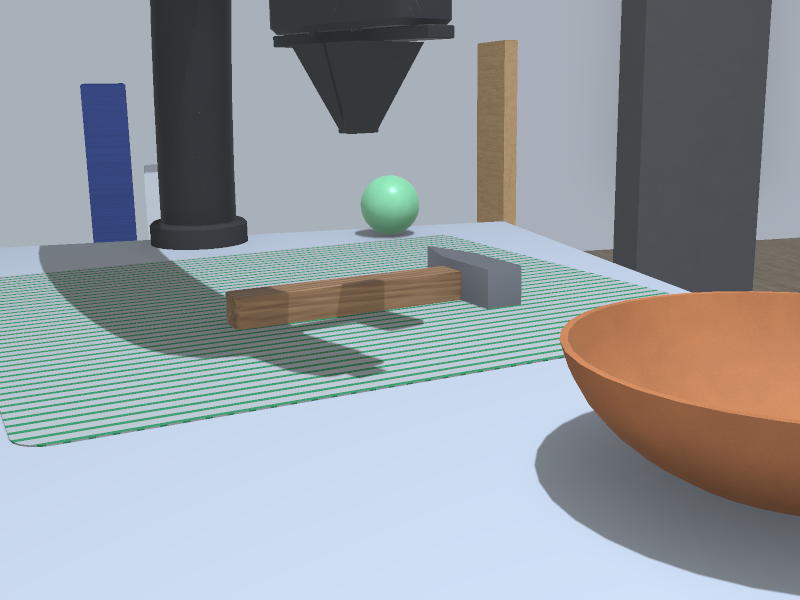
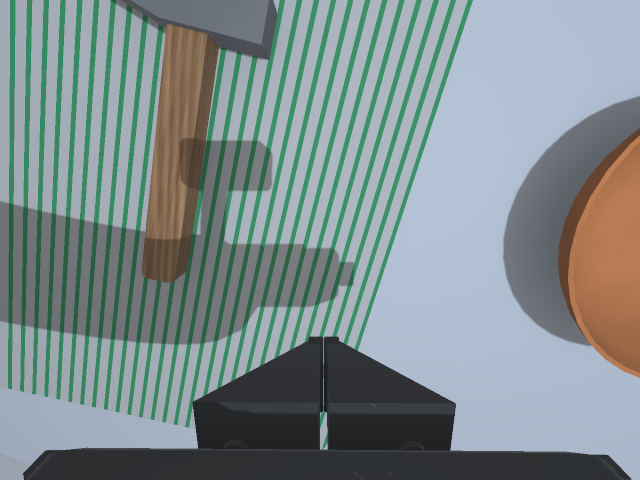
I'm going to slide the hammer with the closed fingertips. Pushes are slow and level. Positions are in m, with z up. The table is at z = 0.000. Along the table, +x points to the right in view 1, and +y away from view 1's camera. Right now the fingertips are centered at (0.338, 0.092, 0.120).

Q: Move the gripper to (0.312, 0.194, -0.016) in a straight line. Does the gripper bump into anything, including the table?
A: Yes
